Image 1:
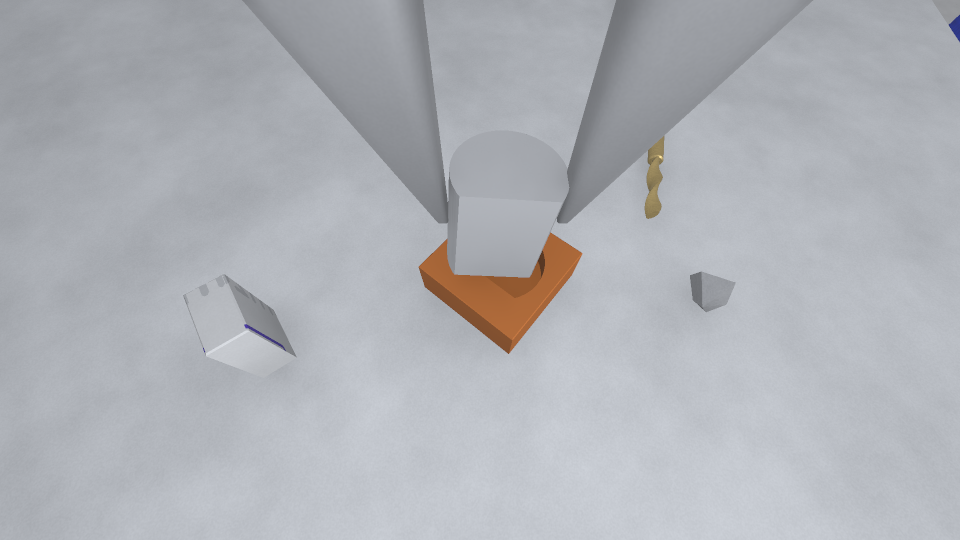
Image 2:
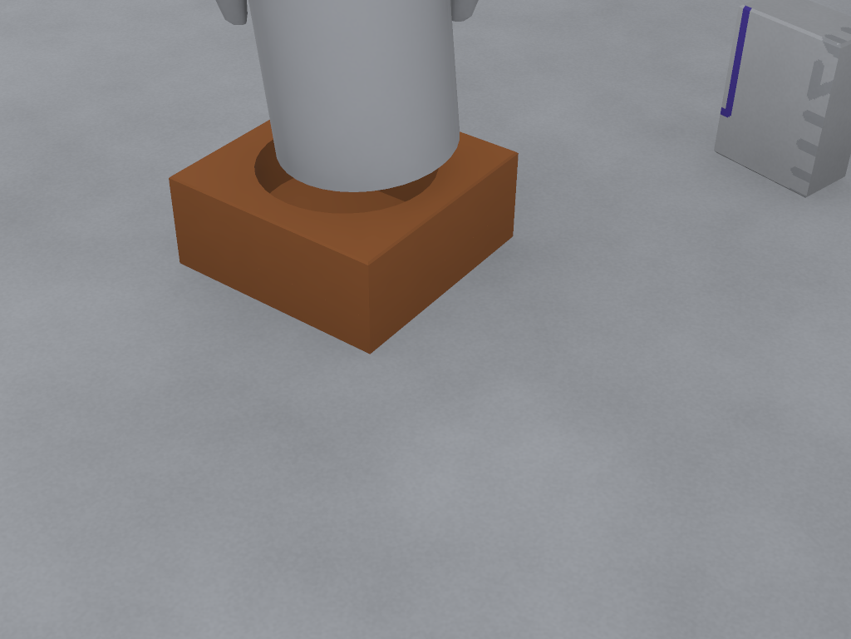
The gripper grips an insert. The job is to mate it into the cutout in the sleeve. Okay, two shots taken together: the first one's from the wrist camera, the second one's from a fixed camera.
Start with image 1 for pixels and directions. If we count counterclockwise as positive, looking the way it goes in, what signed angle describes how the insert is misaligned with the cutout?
40°
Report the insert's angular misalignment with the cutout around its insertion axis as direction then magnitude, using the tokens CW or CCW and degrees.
CCW 40
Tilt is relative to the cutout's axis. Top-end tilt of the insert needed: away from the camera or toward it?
The top end needs tilting 2° toward the camera.
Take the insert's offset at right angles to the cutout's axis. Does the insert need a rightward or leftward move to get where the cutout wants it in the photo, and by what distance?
Rightward, 4.4 mm
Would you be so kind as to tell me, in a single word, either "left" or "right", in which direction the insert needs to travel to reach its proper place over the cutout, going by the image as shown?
right
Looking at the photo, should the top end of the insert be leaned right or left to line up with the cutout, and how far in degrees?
Left, 5°
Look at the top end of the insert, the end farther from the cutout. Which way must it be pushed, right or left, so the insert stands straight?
Left
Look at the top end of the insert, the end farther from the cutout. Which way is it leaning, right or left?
Right
